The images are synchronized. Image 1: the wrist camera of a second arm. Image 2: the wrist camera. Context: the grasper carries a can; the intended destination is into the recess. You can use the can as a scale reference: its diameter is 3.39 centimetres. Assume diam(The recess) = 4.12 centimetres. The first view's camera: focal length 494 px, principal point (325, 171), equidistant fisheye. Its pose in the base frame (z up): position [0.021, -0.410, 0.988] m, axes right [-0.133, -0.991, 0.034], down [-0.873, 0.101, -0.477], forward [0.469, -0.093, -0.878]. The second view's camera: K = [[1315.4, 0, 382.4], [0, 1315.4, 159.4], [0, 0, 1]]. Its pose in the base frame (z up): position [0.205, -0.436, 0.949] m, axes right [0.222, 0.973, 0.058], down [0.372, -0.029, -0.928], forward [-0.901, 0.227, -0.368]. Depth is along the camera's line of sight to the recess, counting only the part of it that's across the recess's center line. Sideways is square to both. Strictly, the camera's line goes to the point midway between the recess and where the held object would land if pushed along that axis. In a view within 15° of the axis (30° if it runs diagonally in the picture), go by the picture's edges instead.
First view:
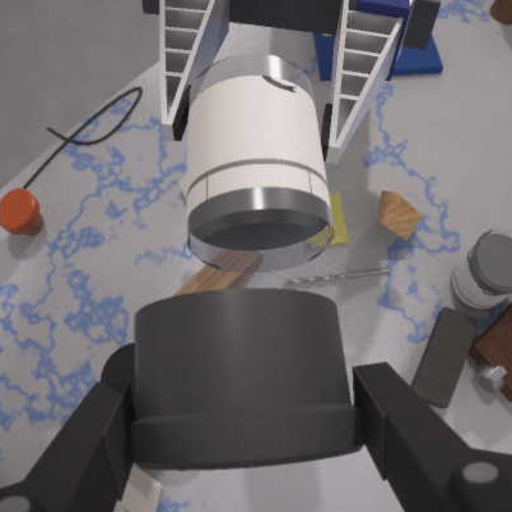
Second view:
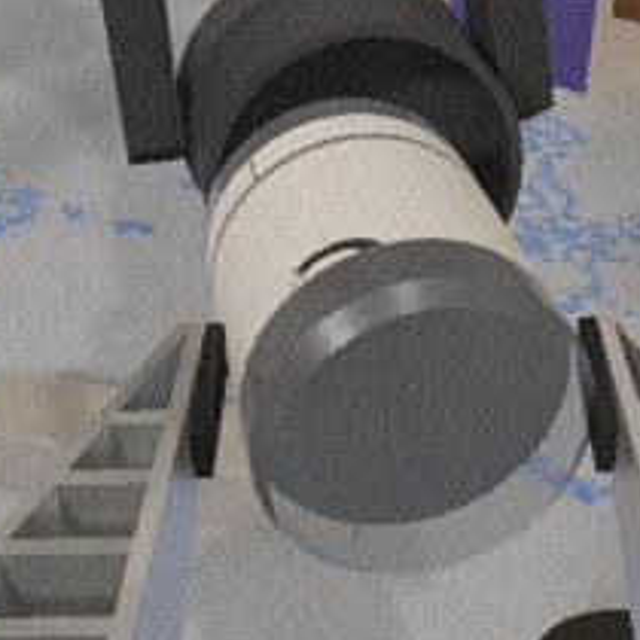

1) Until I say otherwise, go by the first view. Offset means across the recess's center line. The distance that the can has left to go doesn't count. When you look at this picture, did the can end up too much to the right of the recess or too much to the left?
right
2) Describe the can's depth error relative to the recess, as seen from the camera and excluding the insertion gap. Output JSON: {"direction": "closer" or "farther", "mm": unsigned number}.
{"direction": "closer", "mm": 2.5}
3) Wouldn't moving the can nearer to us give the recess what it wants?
No
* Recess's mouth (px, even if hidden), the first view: (236, 319)
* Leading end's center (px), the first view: (261, 250)
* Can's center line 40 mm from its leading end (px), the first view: (251, 111)
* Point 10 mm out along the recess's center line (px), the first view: (233, 277)
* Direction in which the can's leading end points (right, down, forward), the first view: [0.13, 0.85, -0.51]
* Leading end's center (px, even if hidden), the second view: (337, 218)
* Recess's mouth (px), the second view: (367, 179)
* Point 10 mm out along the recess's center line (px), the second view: (383, 212)
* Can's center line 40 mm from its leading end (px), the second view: (414, 402)
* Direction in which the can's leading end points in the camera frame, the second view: [-0.22, -0.41, 0.88]
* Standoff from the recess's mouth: 15.0 mm
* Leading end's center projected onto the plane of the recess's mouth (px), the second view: (316, 168)
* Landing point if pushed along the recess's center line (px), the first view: (267, 314)
